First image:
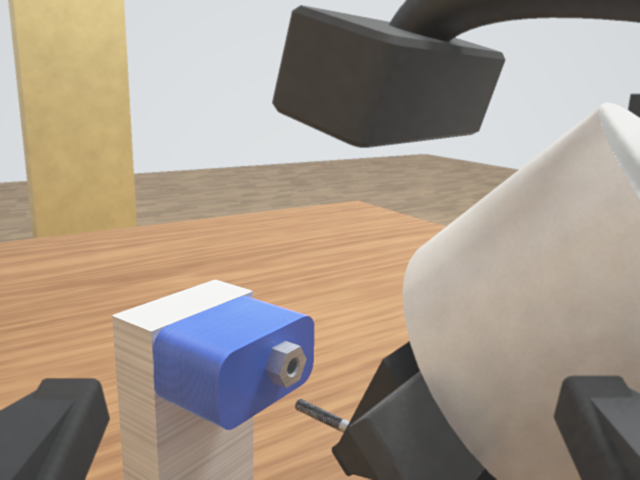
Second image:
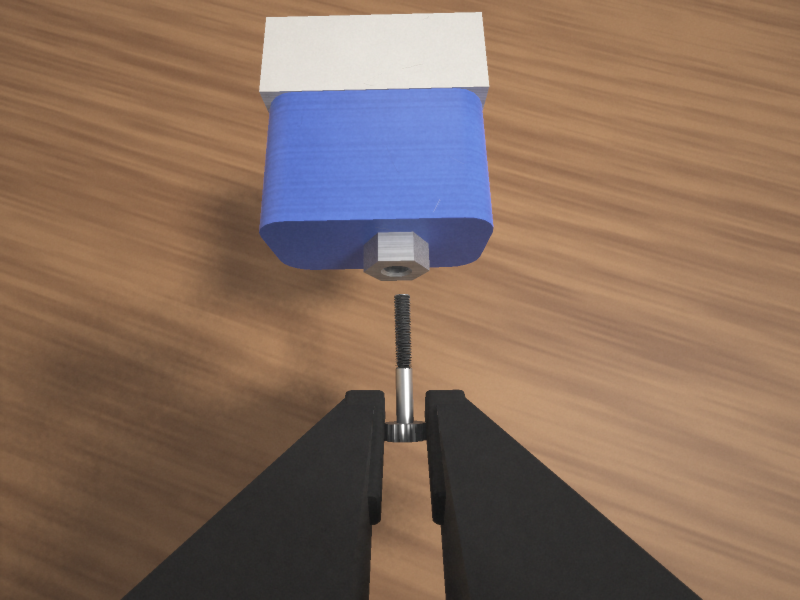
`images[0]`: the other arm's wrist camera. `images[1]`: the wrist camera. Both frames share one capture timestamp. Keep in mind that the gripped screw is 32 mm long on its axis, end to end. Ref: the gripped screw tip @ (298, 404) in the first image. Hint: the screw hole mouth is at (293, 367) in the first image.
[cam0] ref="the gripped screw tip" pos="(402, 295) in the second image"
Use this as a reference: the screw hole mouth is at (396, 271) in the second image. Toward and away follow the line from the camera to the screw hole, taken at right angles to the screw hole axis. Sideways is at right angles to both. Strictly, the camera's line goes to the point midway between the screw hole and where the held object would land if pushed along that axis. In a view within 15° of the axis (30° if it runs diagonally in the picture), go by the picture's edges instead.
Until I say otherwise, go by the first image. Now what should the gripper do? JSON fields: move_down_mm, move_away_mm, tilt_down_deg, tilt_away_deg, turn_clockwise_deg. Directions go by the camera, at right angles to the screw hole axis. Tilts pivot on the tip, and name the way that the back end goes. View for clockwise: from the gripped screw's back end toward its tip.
{"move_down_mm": -10.1, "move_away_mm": -8.5, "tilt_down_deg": -3, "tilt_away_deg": -2, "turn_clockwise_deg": 0}
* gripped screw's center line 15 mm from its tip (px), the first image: (336, 422)
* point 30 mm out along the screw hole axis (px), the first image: (375, 398)
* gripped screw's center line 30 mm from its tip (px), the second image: (405, 427)
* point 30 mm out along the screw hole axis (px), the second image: (399, 424)
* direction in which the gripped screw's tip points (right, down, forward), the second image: [-0.02, -0.98, 0.21]
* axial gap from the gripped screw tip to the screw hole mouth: 1.3 mm
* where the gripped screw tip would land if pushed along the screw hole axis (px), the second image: (401, 290)
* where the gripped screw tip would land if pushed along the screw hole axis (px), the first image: (295, 402)
